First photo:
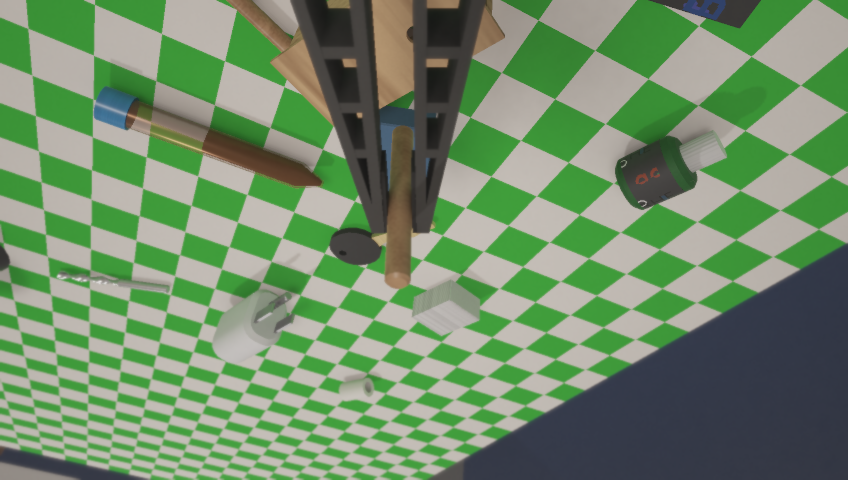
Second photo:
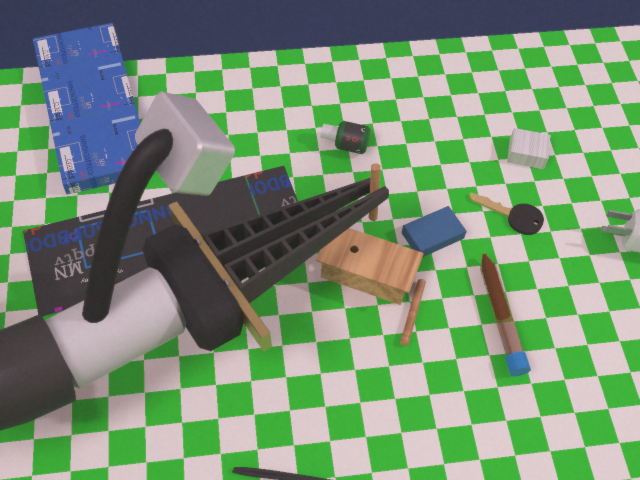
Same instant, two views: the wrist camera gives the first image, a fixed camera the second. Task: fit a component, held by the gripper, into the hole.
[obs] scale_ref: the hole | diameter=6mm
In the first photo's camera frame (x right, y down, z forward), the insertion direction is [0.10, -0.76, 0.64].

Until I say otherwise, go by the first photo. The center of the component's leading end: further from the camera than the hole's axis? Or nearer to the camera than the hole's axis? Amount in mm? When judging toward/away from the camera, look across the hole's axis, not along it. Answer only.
further, 11.6 mm
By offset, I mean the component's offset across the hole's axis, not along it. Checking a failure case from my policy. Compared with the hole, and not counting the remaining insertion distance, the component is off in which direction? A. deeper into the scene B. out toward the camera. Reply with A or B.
A
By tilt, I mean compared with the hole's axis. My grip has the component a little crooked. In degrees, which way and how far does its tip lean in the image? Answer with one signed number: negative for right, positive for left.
6°
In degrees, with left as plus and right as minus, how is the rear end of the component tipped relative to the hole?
-6°
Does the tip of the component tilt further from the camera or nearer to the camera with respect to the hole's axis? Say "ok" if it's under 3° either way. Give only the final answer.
ok
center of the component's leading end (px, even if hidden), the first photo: (402, 132)
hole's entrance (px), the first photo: (416, 35)
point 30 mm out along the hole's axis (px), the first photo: (403, 97)
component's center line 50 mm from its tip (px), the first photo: (397, 280)
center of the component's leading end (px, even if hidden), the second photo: (373, 218)
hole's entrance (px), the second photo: (354, 249)
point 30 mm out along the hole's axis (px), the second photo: (357, 225)
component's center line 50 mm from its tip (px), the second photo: (375, 166)
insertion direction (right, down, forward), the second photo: [-0.04, 0.53, 0.85]
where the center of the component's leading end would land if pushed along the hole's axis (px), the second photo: (369, 242)
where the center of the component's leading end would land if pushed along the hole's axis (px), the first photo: (414, 69)
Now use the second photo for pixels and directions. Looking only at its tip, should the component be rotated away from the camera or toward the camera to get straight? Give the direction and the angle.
Away from the camera, 4°
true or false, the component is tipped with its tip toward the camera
true
